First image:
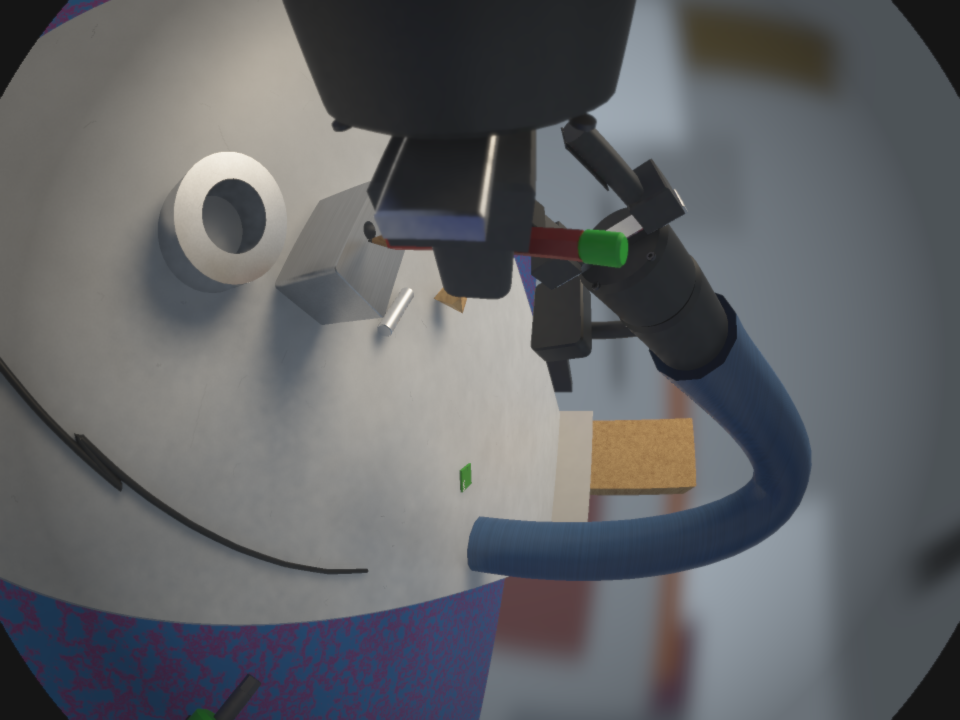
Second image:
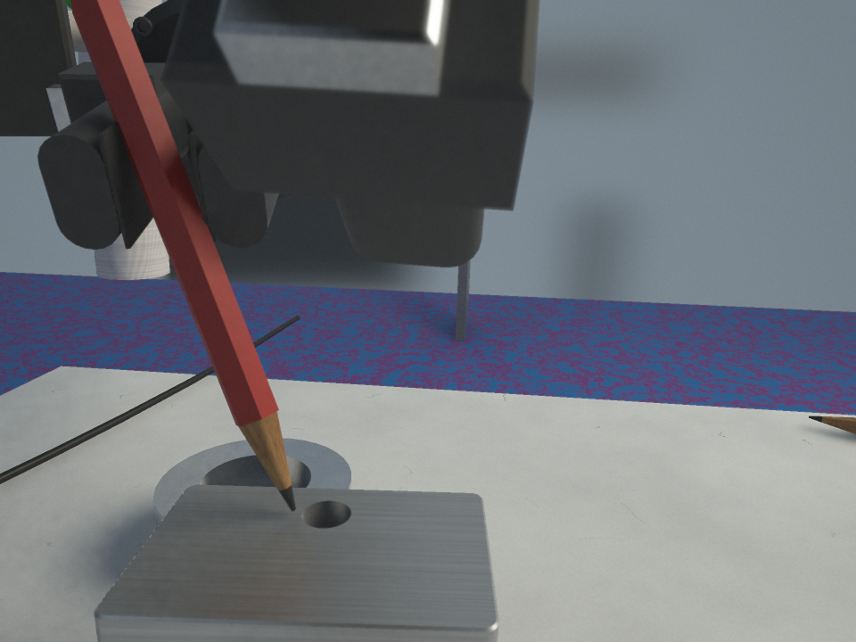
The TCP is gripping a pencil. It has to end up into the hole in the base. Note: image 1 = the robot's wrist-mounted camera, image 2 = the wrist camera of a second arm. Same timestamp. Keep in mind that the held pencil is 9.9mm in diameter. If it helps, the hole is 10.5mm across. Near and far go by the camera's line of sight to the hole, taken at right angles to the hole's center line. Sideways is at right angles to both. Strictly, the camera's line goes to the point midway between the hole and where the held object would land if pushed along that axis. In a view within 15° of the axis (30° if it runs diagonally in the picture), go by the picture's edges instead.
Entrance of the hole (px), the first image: [369, 230]
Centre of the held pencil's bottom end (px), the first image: [368, 240]
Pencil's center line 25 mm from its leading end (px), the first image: [398, 239]
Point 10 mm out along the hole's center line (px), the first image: [385, 226]
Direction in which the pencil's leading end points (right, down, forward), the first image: [-0.77, -0.24, 0.59]
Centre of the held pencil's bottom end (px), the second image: [293, 510]
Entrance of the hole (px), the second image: [326, 514]
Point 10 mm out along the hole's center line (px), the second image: [325, 471]
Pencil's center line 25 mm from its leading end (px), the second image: [250, 401]
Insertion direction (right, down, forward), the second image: [-0.03, 0.97, 0.26]
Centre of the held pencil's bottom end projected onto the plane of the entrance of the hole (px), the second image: [294, 515]
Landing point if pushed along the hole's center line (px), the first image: [366, 241]
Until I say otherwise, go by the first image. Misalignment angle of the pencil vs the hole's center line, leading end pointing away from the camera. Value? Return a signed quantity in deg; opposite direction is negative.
23
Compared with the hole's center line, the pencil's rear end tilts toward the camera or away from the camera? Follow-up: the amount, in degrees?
23 degrees toward
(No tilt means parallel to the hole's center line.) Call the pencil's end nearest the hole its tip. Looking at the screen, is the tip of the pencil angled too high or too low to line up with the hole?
Too high
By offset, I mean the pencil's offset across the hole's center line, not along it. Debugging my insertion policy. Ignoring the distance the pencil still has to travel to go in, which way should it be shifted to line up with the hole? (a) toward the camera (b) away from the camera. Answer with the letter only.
b
